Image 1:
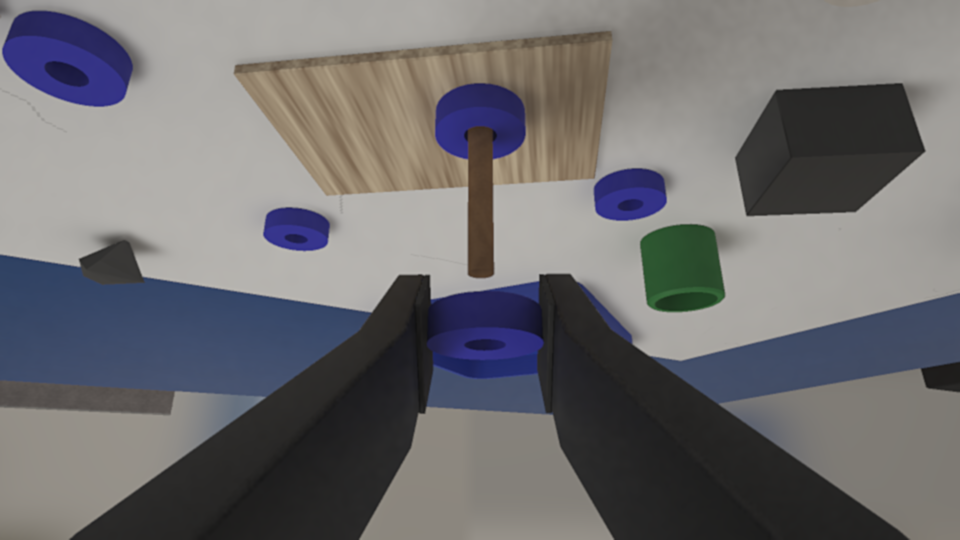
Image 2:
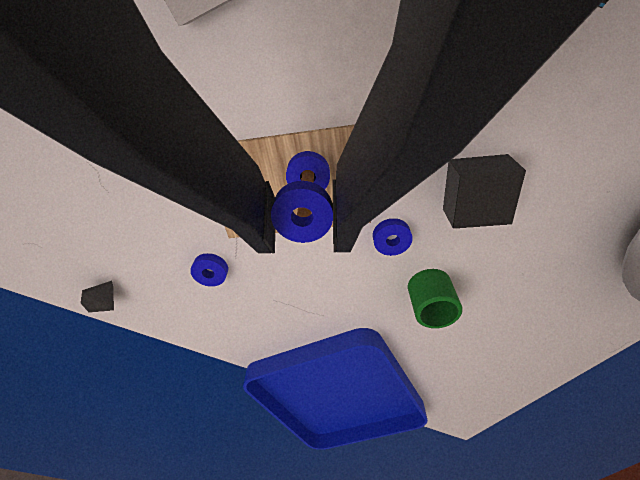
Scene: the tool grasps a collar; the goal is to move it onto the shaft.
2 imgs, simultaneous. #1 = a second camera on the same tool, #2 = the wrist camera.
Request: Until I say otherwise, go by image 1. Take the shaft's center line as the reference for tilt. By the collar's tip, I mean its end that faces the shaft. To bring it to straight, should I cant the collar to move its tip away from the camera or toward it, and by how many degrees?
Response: Tip toward the camera, 2°

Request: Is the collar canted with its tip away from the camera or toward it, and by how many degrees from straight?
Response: Tip away from the camera, 2°

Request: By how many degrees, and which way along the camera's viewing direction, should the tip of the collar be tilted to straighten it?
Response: 2° toward the camera

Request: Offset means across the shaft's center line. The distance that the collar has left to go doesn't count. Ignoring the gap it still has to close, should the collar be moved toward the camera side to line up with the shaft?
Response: No

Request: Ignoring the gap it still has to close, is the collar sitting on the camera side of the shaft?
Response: Yes

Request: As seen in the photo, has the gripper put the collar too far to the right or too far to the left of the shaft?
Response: It has put it too far to the right.

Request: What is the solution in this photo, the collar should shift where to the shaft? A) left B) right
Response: A
